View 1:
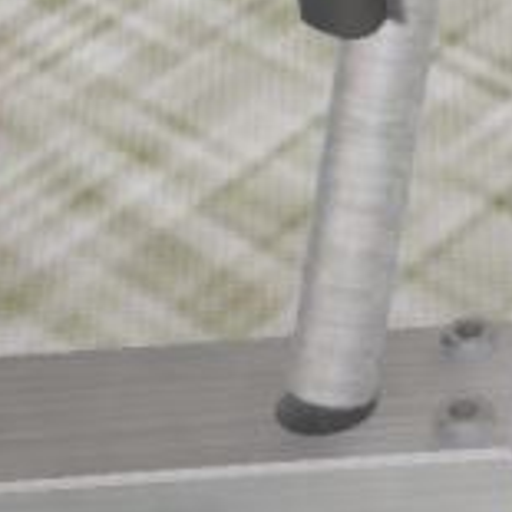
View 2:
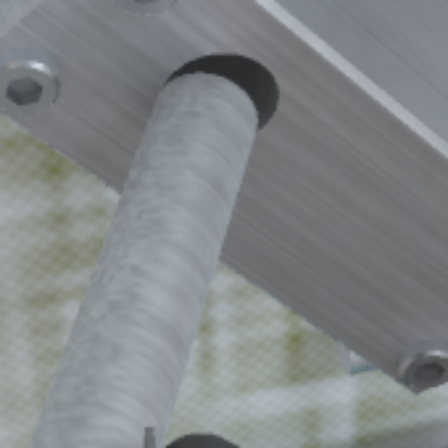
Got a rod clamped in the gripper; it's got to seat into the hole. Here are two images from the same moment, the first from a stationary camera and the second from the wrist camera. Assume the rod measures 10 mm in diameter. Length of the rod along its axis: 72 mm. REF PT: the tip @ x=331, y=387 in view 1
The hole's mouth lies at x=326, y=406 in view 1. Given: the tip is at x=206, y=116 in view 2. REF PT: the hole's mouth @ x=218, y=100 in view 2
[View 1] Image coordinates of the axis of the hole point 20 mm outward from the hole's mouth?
x=304, y=253
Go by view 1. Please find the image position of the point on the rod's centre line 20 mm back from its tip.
x=357, y=223
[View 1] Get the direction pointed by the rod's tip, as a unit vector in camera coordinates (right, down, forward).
[-0.19, 0.94, 0.30]
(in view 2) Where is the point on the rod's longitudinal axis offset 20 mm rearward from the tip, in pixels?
x=160, y=253
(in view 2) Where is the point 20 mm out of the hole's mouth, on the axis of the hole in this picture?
x=238, y=251
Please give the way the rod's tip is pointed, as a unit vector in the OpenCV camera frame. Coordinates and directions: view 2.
[0.25, -0.69, 0.68]
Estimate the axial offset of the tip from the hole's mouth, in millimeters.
1.6
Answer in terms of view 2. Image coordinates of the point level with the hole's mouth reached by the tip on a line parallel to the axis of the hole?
x=204, y=105
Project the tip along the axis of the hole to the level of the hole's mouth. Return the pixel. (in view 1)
x=332, y=399
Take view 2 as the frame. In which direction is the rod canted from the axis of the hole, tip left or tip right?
right
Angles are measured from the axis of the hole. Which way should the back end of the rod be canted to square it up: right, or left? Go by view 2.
It should be canted right.
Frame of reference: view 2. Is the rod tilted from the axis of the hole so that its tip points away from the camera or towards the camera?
away
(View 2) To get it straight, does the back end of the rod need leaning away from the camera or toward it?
Away from the camera
